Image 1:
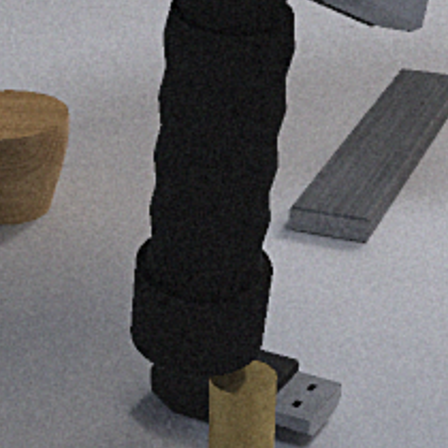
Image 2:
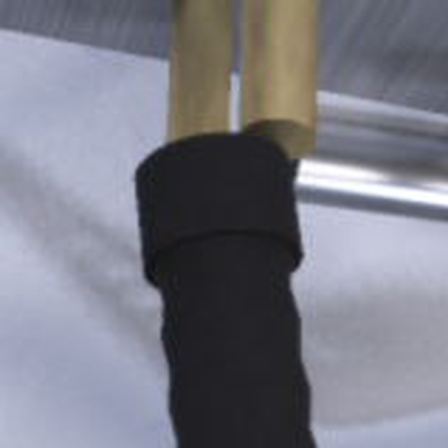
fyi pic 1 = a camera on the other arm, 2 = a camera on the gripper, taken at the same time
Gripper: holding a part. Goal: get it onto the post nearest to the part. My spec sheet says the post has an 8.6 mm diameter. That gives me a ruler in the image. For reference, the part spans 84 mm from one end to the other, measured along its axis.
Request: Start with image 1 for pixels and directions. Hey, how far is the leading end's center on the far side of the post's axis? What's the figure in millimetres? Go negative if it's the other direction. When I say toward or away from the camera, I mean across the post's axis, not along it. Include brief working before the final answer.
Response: Image 1: leading end at [196, 336], post at [243, 376]
Image 2: leading end at [212, 169], post at [276, 140]
Let g be the gap along the axis, d the offset away from image 1's camera, and s the offset to the right in image 1
s ≈ -6.0 mm
In image 1 it looks 4.9 mm out along the axis: 0.85 g + 0.53 d + 0.01 s = 4.9
In image 2 it looks 3.3 mm out along the axis: 0.84 g - 0.46 d - 0.27 s = 3.3
Solving: g = 3.8 mm, d = 3.3 mm
So: 3.3
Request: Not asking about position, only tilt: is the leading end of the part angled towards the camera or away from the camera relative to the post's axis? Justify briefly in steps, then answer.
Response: If it were straight, the part would be seen about 60° from end-on
It's seen about 53° from end-on
Its tail end leans 60 - 53 = 7° towards the camera, so its leading end points away from the camera
So: away
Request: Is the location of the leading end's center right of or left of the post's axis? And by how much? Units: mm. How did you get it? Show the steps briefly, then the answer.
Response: Leading end at [196, 336], post at [243, 376]
Gap along the axis ≈ 3.8 mm
Pushed straight on, it lands at [196, 361]
Its miss has a component of 47.1 px left
Scale that way ≈ 7.84 px/mm
Offset = 47.1 / 7.84 = 6.0 mm
So: left, 6.0 mm
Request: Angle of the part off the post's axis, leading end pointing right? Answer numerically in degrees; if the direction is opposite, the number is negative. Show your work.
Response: Leading end at [196, 336]
30 mm back along its center line: [219, 128]
If it were straight, that would be at [197, 113]
The difference has a component of 22.4 px right
At about 8.68 px/mm, that's 22.4 / 8.68 = 2.6 mm
Its tail end leans asin(2.6 / 30) = 5° that way, so its leading end points left
So: -5
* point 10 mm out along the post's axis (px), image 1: [244, 307]
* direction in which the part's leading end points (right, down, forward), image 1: [-0.08, 0.79, 0.61]
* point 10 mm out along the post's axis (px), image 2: [275, 220]
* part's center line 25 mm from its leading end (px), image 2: [238, 389]
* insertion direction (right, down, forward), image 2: [0.00, -0.88, 0.48]
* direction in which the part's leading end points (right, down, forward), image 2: [-0.13, -0.90, 0.42]
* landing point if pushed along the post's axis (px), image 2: [213, 139]
